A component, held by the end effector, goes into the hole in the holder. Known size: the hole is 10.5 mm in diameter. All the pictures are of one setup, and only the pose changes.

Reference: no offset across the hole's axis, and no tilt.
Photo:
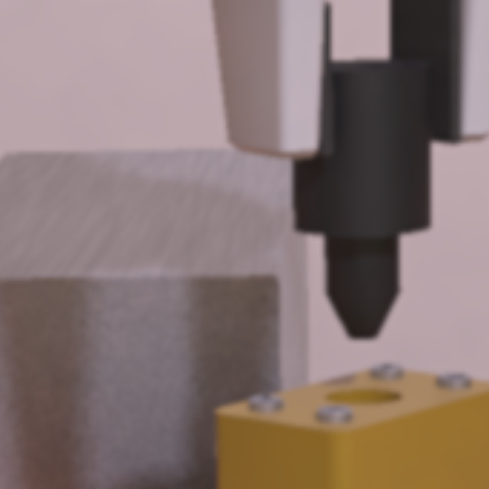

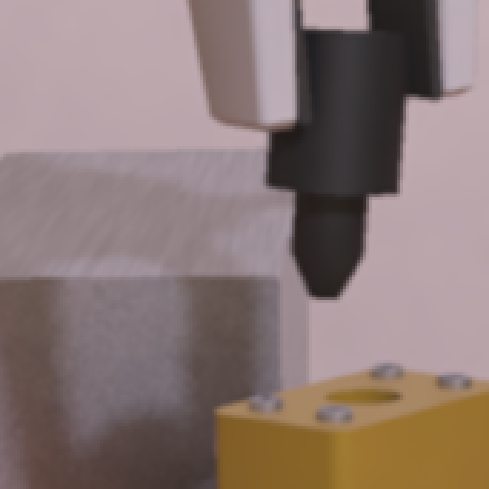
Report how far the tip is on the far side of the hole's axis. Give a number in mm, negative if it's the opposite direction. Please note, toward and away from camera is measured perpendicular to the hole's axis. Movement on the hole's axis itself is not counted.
8
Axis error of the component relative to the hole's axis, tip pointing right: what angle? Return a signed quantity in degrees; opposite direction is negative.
-5
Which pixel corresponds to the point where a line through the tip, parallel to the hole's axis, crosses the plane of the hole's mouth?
(325, 385)

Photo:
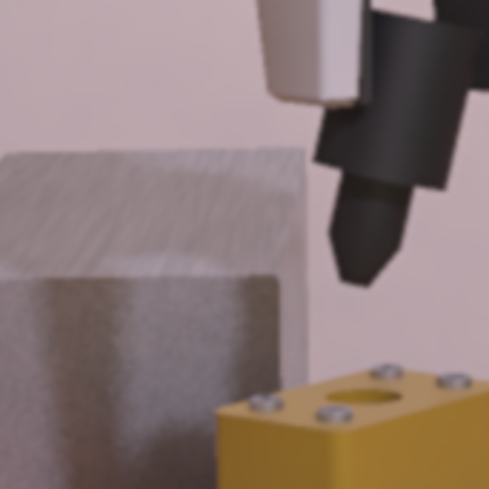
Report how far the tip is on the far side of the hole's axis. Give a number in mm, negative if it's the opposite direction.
2
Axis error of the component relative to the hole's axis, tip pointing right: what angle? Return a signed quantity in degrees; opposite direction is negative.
-13
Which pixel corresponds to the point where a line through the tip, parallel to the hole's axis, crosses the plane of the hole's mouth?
(355, 393)

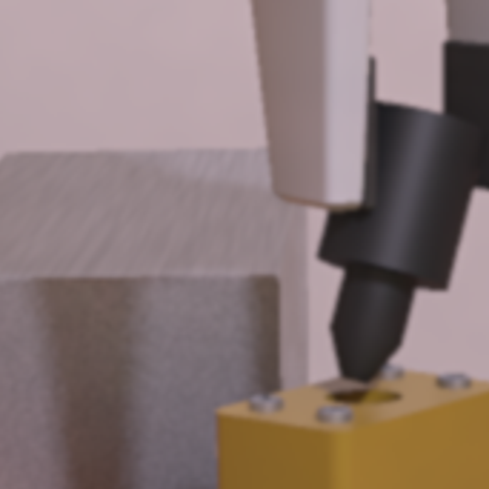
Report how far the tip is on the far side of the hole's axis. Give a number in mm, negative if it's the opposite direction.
-1
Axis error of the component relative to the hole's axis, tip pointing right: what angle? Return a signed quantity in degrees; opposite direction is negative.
-15
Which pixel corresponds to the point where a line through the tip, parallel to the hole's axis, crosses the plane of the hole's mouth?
(354, 397)

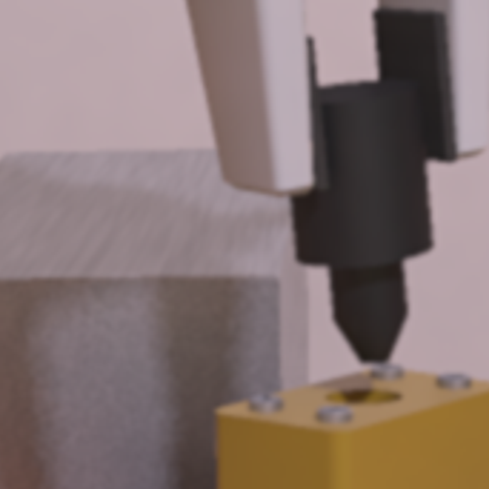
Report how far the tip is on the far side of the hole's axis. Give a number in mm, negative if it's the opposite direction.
-2
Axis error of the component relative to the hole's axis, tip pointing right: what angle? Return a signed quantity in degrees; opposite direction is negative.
5
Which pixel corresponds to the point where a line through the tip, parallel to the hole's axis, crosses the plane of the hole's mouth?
(375, 399)

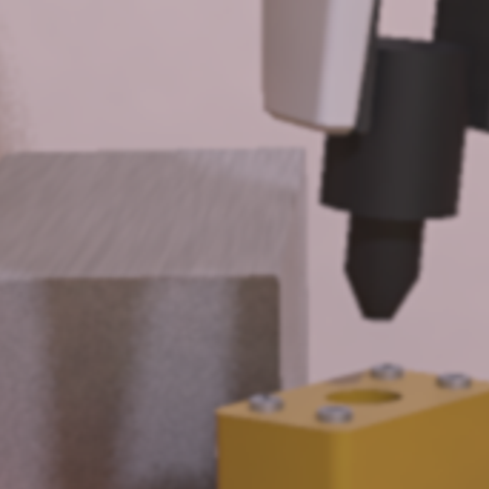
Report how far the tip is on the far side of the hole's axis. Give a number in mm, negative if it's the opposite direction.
-4
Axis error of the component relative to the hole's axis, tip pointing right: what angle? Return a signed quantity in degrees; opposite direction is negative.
-6
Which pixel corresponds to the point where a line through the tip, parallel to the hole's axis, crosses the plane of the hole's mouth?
(377, 402)

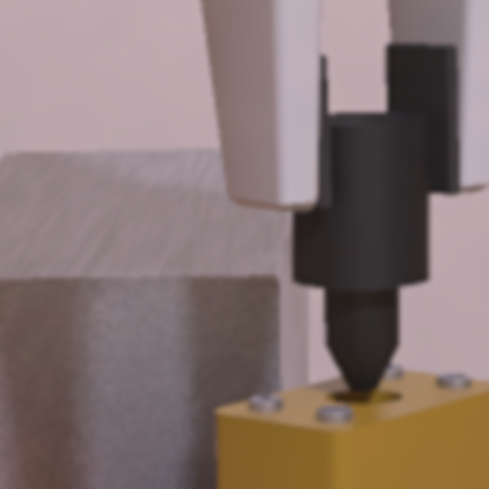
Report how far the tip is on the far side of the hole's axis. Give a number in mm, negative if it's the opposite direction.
0
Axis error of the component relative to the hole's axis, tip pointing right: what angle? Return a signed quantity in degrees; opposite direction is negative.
0
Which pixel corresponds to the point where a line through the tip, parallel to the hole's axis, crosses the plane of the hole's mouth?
(363, 396)

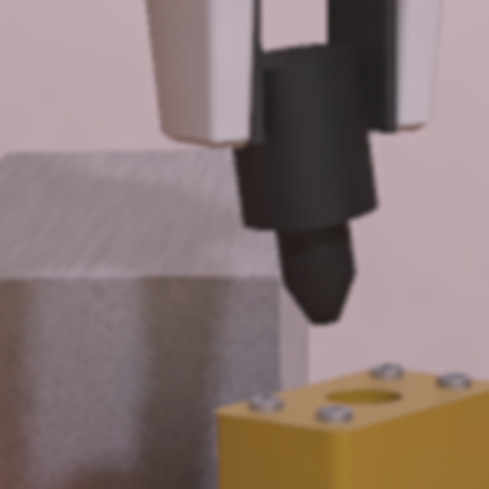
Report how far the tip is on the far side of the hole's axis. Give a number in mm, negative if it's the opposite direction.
3
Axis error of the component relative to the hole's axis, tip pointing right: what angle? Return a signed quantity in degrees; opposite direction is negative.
7
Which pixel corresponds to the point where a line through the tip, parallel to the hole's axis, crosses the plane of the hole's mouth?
(326, 393)
